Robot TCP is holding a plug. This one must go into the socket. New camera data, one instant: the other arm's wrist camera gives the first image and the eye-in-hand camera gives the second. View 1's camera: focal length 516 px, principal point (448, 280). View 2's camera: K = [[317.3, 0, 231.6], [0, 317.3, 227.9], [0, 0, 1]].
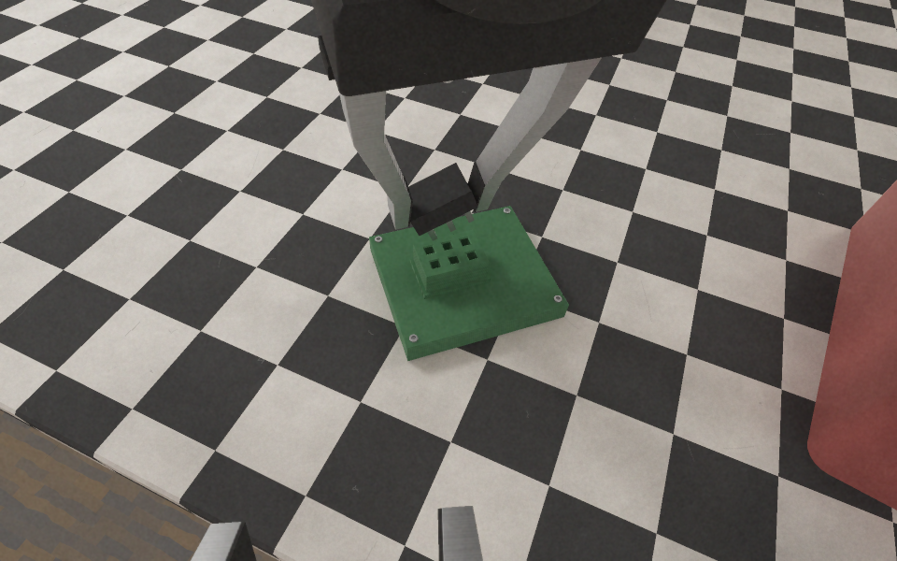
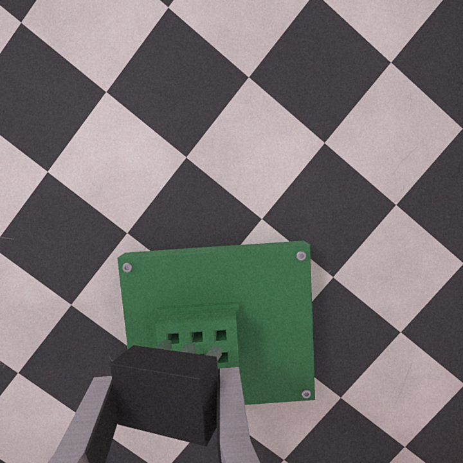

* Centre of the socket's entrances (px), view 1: (450, 252)
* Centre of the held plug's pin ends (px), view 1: (449, 221)
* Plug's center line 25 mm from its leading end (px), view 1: (435, 195)
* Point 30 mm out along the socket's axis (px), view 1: (453, 218)
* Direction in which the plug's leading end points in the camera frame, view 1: [0.30, 0.48, 0.82]
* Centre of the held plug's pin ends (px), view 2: (193, 359)
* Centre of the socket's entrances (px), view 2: (198, 348)
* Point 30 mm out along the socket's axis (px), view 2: (191, 385)
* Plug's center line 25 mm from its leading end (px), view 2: (161, 396)
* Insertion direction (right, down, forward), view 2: [-0.02, -0.13, 0.99]
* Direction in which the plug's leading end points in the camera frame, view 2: [0.34, -0.15, 0.93]
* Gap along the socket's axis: 21.1 mm
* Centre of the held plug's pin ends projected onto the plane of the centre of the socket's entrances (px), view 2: (197, 337)
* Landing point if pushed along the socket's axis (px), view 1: (447, 245)

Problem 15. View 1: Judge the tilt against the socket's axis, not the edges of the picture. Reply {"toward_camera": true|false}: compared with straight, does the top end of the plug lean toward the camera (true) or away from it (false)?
{"toward_camera": true}

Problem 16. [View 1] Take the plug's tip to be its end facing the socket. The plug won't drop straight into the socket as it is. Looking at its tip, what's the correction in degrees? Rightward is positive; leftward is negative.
-19°

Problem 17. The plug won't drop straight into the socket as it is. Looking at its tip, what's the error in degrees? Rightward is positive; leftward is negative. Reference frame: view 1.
+19°

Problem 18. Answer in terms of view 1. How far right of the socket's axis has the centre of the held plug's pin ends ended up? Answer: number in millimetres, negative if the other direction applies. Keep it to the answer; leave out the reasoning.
-2.1

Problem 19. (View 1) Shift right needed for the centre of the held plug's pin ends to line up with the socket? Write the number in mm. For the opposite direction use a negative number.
2.1

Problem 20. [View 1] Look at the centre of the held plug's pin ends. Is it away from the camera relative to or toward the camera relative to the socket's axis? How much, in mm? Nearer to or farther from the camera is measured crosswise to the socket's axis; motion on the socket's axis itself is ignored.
Away, 5.9 mm

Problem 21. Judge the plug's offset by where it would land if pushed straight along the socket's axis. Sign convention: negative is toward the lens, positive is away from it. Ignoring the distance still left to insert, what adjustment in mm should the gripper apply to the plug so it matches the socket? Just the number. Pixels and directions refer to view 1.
-5.9
